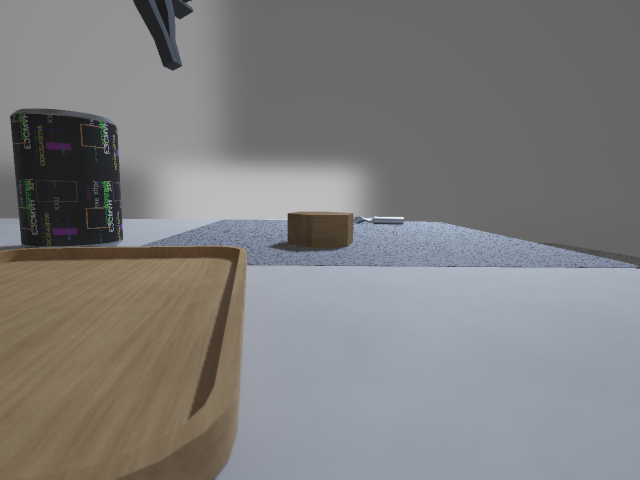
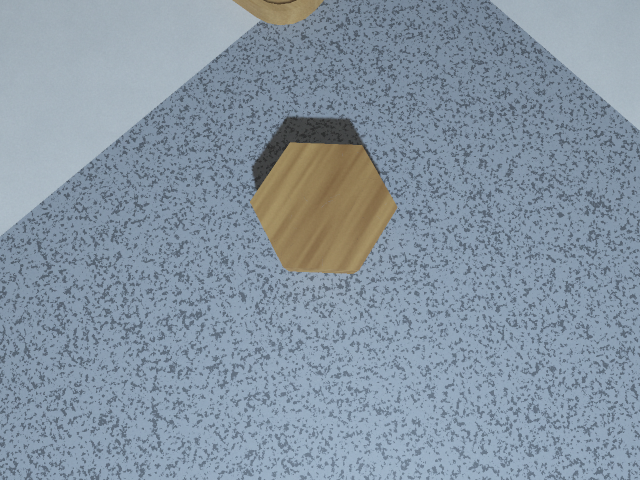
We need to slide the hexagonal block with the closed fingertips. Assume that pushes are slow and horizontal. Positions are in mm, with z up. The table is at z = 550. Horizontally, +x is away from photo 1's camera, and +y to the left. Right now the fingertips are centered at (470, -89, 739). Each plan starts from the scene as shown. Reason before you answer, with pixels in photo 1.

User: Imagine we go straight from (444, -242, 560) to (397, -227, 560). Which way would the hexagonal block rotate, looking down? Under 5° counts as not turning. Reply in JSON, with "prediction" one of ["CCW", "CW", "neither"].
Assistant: Center of mass: (321, 228)
Path: (306, 228) to (290, 233)
Looking along the push, its line passes 28 mm right of the center of mass.
Pushing on the right turns it counterclockwise.
Answer: {"prediction": "CCW"}

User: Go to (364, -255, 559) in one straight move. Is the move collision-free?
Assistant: Path of the gripper's tip: (172, 66) to (317, 238)
Height above the table: 189 mm to 9 mm
After 233 mm, a finger hits the hexagonal block at (293, 213).
Answer: No
